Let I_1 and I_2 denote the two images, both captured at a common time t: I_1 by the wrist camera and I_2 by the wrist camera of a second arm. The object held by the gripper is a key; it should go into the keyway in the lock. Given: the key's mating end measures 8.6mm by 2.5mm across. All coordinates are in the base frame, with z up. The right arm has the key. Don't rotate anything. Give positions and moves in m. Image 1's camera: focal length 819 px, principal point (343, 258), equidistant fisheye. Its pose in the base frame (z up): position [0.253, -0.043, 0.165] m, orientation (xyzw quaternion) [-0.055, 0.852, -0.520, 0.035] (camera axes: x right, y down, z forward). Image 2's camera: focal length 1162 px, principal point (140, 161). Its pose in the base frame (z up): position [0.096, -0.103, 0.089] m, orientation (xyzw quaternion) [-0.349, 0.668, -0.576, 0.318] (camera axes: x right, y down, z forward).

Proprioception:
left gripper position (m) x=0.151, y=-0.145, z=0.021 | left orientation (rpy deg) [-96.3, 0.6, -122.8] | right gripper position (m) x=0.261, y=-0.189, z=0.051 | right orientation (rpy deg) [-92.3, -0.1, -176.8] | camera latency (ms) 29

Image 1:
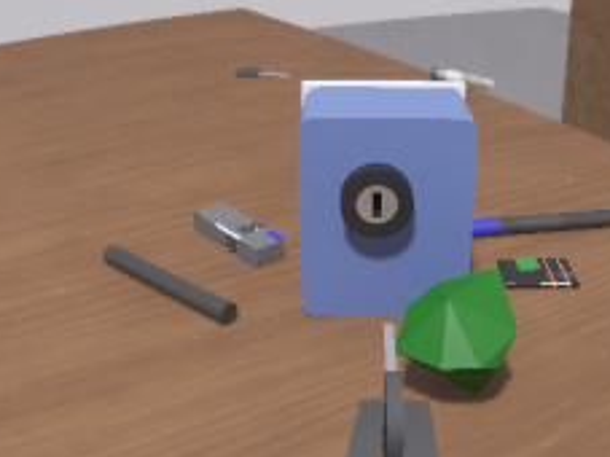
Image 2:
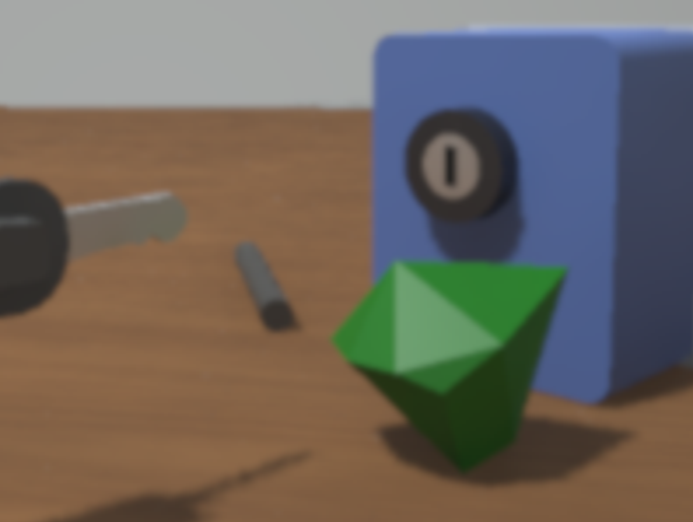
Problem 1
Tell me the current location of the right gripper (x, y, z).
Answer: x=0.261, y=-0.189, z=0.051
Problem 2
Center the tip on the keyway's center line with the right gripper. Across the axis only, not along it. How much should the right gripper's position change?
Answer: x=0.000, y=0.000, z=0.000
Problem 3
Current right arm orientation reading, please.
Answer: [-92.3, -0.1, -176.8]
